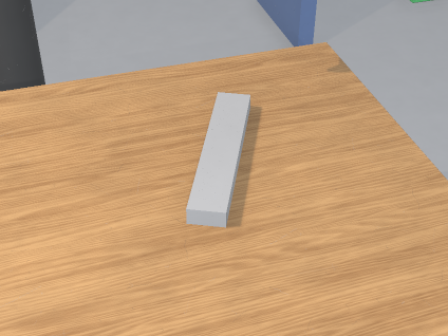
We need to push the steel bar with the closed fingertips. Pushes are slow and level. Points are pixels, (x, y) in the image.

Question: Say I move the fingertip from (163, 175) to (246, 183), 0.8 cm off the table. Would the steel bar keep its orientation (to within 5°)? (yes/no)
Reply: no
